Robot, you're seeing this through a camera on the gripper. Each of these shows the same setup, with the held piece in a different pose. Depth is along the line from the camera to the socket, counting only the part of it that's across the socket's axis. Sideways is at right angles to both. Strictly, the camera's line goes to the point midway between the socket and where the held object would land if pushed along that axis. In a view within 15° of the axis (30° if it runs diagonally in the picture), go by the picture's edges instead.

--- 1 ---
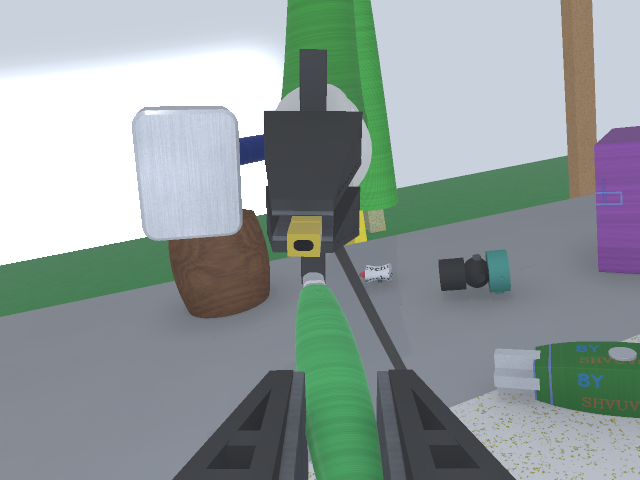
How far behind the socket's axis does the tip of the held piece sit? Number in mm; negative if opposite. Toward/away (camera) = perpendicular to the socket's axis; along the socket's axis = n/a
2.9
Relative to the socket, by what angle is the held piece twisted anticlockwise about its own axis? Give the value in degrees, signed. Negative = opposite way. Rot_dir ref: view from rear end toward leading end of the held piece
2
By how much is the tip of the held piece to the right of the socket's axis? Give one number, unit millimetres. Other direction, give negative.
3.2
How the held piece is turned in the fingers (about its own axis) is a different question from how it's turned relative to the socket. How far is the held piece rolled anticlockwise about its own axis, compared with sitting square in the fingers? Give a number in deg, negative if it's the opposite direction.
0
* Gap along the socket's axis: 11.6 mm

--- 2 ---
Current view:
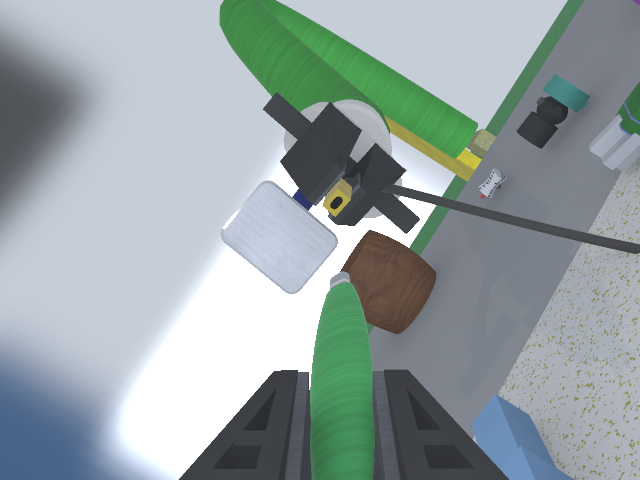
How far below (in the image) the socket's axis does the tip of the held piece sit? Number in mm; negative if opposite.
2.8
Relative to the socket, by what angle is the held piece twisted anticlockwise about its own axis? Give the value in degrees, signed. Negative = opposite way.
-19
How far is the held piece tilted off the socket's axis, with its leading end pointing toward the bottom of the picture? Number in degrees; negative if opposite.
-2
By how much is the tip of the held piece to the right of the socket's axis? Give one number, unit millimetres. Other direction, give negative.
3.7
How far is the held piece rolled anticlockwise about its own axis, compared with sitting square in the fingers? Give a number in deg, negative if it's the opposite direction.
29
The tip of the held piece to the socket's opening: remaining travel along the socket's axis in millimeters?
Hard to tell from nearly end-on: probably 60 to 79 mm. A side view would help.

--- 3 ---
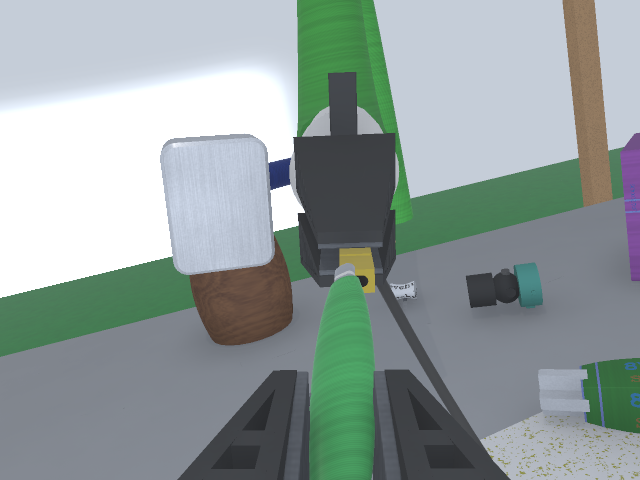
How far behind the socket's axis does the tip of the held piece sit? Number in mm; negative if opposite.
-4.8
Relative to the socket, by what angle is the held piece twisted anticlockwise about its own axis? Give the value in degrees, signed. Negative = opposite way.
25
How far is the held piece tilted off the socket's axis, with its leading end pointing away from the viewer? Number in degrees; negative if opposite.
-4
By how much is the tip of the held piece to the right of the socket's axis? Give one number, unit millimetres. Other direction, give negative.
-2.7
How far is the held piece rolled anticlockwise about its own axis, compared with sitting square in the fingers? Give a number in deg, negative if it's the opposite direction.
26
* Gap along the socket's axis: 2.6 mm

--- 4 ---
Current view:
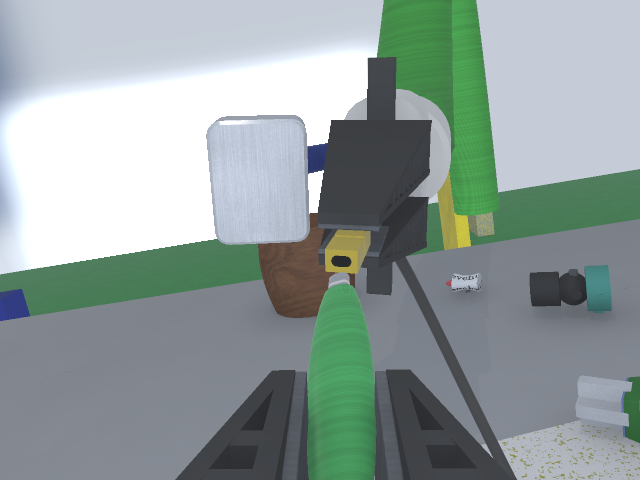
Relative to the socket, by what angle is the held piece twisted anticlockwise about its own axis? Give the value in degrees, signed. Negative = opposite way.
16
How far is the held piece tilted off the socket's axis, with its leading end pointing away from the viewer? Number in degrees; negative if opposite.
5
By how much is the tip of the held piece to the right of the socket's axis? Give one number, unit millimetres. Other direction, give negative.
1.2
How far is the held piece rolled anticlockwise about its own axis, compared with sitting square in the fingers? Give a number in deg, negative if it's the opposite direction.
16
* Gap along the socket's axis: 9.1 mm

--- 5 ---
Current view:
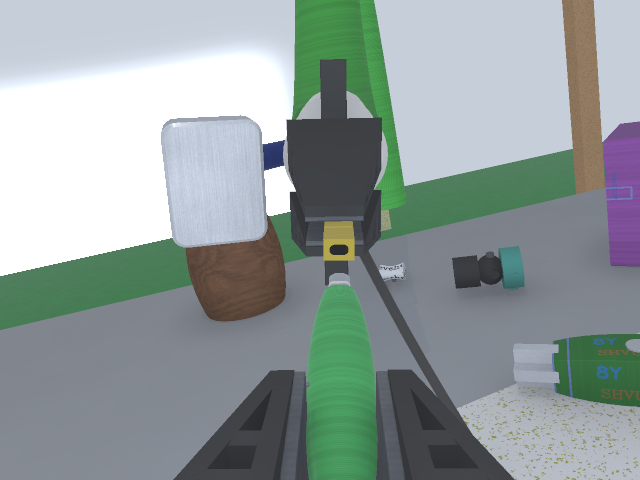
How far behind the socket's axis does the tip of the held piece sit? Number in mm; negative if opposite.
0.0
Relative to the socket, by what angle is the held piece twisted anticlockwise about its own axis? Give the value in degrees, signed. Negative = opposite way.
0
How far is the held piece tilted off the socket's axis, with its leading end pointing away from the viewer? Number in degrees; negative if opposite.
0
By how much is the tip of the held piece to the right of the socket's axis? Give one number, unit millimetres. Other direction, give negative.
0.0
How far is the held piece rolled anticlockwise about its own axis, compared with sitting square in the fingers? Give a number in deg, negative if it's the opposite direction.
0
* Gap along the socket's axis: 18.1 mm

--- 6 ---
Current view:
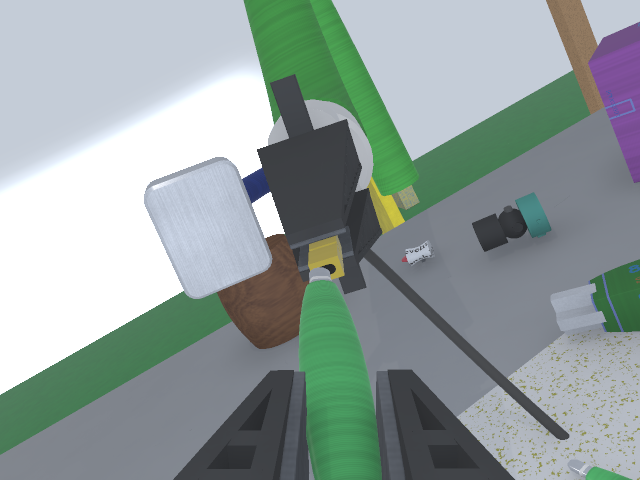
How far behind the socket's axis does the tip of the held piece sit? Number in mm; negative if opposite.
-6.8
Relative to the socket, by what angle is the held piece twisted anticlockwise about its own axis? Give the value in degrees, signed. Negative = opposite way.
-17
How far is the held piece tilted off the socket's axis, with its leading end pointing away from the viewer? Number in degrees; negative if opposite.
-1
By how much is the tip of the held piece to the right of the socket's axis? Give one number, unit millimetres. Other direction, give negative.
-1.8
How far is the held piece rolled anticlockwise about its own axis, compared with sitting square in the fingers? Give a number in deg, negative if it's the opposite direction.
0
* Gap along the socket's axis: 16.7 mm

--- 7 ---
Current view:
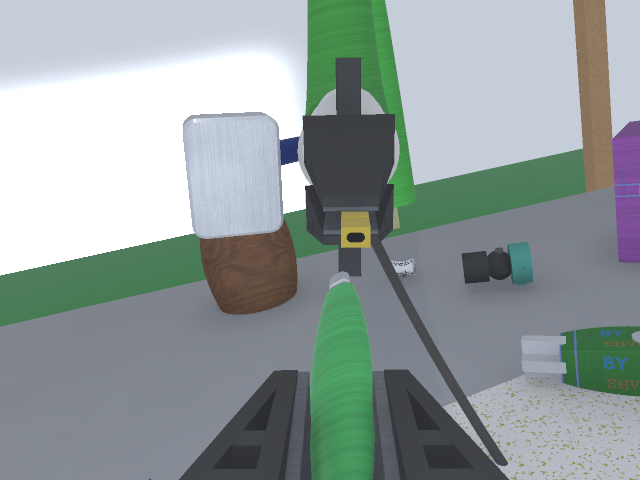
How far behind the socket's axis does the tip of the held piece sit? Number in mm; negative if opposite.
0.4
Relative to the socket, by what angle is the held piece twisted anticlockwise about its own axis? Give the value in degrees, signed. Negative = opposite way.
29
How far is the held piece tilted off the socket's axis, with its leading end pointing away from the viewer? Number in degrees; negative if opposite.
0
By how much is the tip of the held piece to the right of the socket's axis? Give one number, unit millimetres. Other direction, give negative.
-4.3
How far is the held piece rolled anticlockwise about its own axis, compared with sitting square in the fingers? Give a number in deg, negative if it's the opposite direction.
29
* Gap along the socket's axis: 27.0 mm

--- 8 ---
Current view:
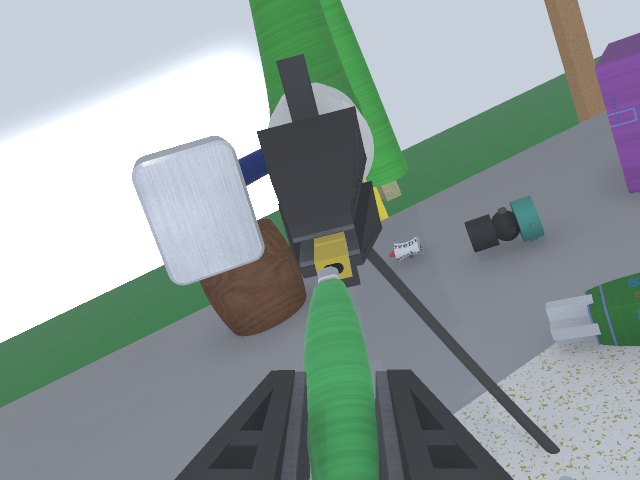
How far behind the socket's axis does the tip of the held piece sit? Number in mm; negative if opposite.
-2.8
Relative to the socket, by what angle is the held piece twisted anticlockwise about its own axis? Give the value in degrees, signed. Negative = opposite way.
0
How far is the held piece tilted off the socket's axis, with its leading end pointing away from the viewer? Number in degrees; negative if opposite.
0
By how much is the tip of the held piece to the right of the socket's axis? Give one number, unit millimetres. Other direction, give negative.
-1.4
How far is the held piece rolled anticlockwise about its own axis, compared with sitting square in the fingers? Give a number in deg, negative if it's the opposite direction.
13
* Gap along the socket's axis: 6.4 mm
